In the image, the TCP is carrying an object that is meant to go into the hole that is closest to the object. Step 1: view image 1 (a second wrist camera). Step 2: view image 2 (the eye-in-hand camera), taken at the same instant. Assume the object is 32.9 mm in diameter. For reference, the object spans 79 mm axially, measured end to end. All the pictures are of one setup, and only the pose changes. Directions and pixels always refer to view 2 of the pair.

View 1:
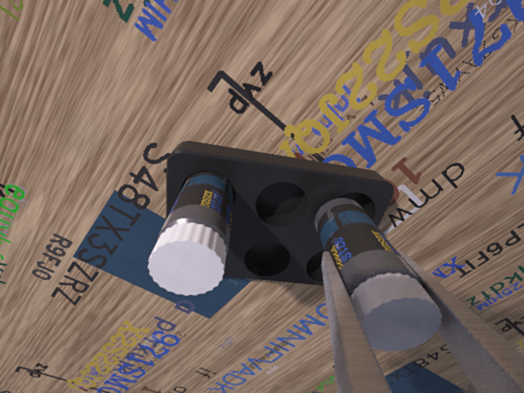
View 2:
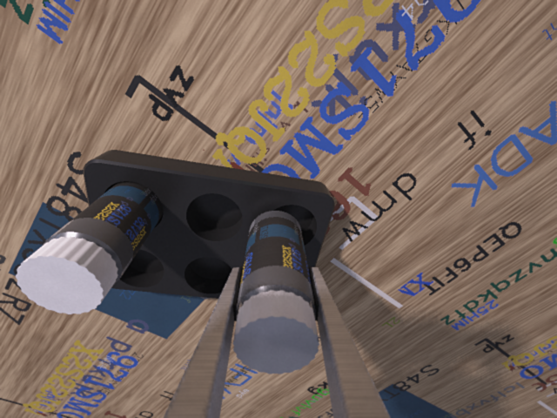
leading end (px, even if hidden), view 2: (275, 232)
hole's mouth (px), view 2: (290, 228)
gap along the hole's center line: 4.7 mm

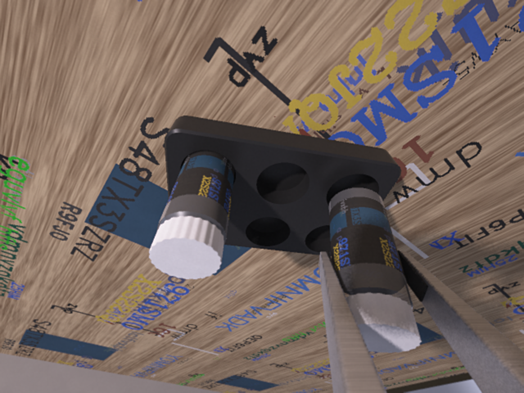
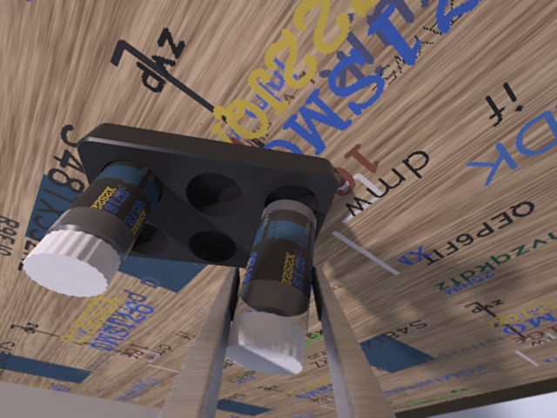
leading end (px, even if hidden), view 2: (289, 217)
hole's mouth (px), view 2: (291, 207)
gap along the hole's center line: 11.2 mm

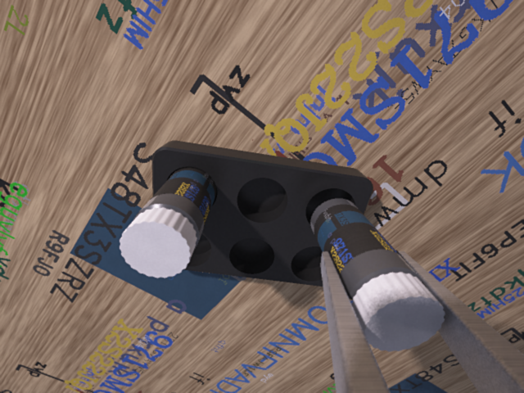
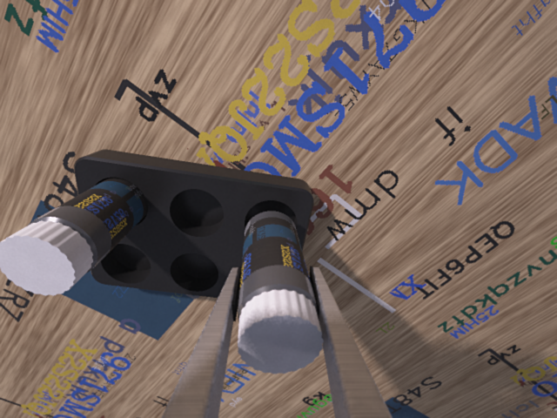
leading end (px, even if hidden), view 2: (270, 232)
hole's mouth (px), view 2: (270, 224)
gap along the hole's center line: 8.9 mm

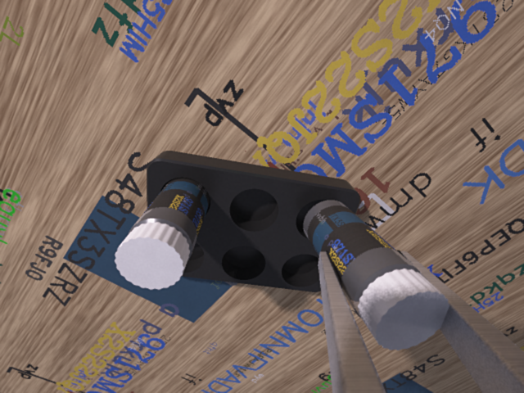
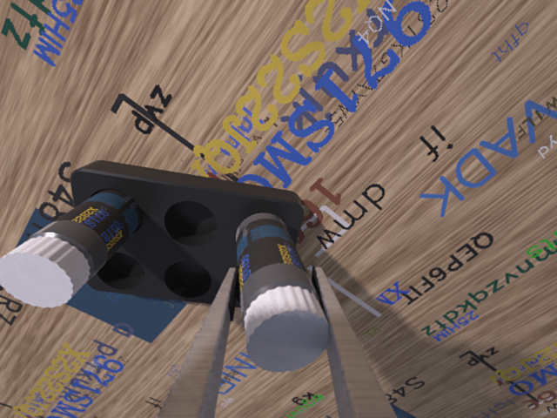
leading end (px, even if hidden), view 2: (261, 234)
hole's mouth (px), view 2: (262, 234)
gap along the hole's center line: 12.2 mm

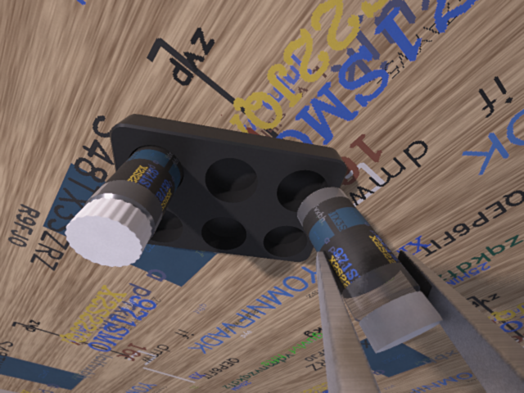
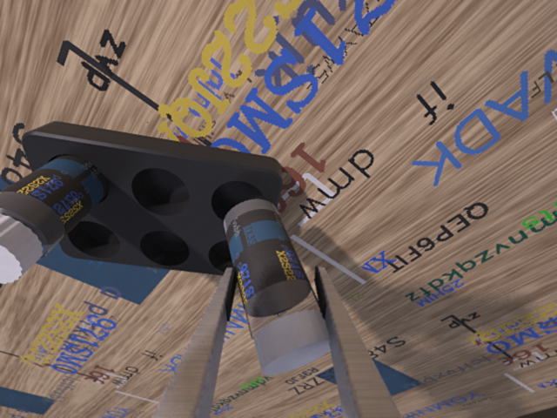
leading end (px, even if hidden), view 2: (250, 217)
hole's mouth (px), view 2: (238, 204)
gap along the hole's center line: 14.3 mm
